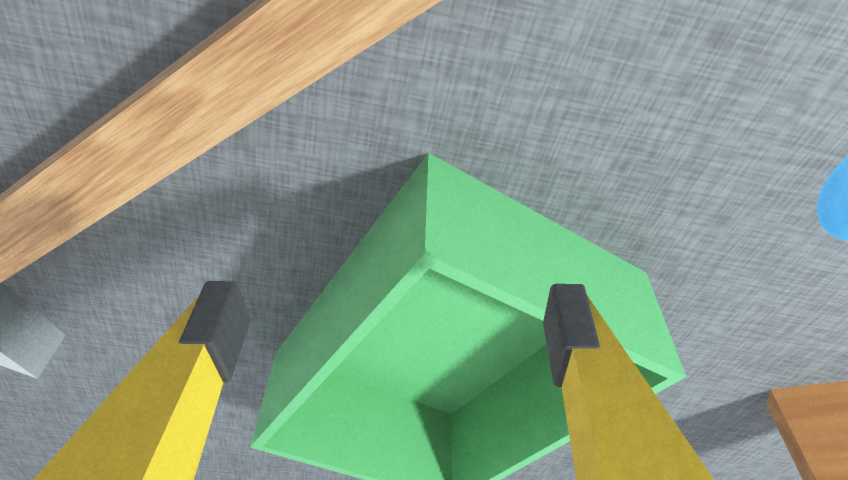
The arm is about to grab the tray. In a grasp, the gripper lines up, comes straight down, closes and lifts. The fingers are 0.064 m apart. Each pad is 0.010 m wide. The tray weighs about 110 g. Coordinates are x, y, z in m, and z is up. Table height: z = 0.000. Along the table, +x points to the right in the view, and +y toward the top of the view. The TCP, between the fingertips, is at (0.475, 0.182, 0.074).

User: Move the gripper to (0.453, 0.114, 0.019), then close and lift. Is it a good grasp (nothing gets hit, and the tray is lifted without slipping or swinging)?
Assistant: Yes.

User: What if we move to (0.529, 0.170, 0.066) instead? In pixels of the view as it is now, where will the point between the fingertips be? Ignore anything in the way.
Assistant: (626, 312)

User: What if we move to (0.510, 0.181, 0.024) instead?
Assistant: (531, 170)

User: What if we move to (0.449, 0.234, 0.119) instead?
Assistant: (31, 304)

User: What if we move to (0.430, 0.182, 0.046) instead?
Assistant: (224, 213)

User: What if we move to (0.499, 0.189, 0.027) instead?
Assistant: (496, 154)

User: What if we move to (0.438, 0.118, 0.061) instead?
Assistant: (288, 400)

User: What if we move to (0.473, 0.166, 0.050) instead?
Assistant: (396, 274)

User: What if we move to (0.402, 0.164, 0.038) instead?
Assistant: (152, 244)
